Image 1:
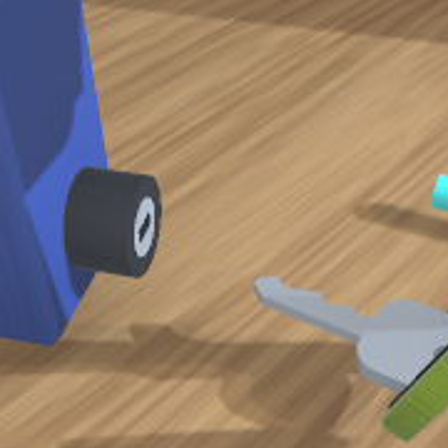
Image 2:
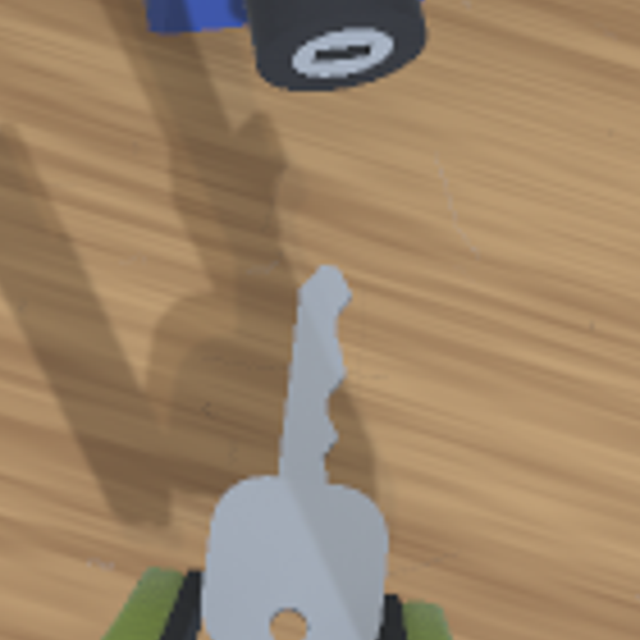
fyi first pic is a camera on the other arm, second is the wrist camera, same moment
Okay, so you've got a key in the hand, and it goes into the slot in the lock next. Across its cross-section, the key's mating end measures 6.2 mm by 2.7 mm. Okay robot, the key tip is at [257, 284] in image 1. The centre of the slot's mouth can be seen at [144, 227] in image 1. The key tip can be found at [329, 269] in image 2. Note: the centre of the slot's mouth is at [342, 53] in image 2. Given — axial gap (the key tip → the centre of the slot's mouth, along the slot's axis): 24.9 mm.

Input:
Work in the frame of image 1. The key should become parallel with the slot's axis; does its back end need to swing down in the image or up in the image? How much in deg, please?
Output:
12° up
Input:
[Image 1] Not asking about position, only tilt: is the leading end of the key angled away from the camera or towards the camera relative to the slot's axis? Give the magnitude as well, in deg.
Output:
12° away
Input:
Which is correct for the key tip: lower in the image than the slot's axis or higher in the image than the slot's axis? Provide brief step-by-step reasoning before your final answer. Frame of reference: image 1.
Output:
Leading end at [257, 284], slot at [144, 227]
Gap along the axis ≈ 24.9 mm
Pushed straight in, it lands at [138, 266]
Its miss has a component of 39.1 px down in the image
Scale that way ≈ 4.94 px/mm
Offset = 39.1 / 4.94 = 7.9 mm
So: Lower
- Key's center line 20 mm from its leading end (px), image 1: [346, 321]
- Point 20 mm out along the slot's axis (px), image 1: [239, 241]
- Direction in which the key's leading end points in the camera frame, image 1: [-0.87, -0.38, 0.32]
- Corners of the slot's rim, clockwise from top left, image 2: [316, 50], [372, 43], [368, 56], [312, 63]
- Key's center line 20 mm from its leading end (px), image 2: [310, 439]
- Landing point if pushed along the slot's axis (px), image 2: [292, 79]
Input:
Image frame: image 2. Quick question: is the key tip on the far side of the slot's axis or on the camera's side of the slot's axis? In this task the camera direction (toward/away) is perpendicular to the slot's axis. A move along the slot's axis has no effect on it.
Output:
Far side
